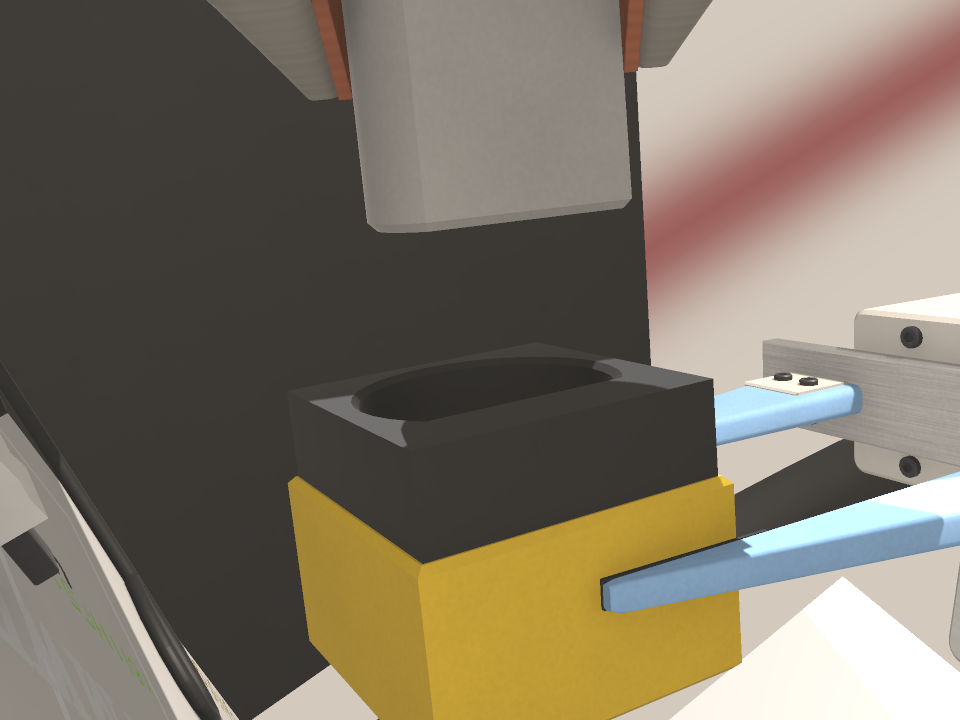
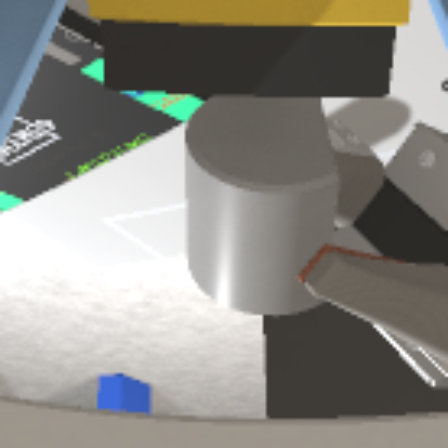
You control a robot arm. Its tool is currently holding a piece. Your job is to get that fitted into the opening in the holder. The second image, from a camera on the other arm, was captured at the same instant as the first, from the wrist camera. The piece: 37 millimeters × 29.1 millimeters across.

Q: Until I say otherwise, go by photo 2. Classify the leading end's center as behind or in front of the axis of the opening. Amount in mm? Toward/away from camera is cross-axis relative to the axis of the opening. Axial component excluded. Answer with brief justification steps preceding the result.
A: Photo 2: leading end at (277, 129), opening at (248, 23)
Photo 1: leading end at (499, 218), opening at (486, 385)
Let g be the gap along the axis, d the offset away from photo 2's camera, and s the offset to the right in photo 2
s ≈ 6.3 mm
In photo 2 it looks 21.8 mm out along the axis: 0.85 g - 0.52 d + 0.01 s = 21.8
In photo 1 it looks 4.1 mm across the axis (right is positive): -0.87 d + 0.49 s = 4.1
Solving: g = 24.9 mm, d = -1.2 mm
Answer: 1.2 mm in front
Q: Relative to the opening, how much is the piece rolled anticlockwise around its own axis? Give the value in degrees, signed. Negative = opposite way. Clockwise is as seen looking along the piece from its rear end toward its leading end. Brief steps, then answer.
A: Across its leading end, its midline runs from (210, 130) to (342, 126)
Matched to the opening, that would run from (210, 127) to (342, 129)
So it's rolled about 5° clockwise
Answer: -5
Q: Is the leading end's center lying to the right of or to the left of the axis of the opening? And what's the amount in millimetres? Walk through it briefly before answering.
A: Leading end at (277, 129), opening at (248, 23)
Gap along the axis ≈ 24.8 mm
Pushed straight in, it lands at (282, 28)
Its miss has a component of 33.6 px to the right
Scale that way ≈ 5.3 px/mm
Offset = 33.6 / 5.3 = 6.3 mm
Answer: 6.3 mm right
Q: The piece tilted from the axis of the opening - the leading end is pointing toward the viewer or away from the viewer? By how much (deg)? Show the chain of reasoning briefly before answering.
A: Leading end at (277, 129)
30 mm back along its center line: (271, 230)
If it were straight, that would be at (271, 230)
The difference has a component of 0.1 px away from the viewer
At about 3.07 px/mm, that's 0.1 / 3.07 = 0.0 mm
Its rear end leans asin(0.0 / 30) = 0° that way
Answer: 0 degrees
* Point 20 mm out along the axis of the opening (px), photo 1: (473, 252)
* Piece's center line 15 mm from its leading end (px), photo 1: (490, 109)
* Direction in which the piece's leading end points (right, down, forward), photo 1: [0.09, 0.98, 0.19]
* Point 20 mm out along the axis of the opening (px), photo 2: (246, 106)
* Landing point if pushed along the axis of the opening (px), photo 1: (515, 389)
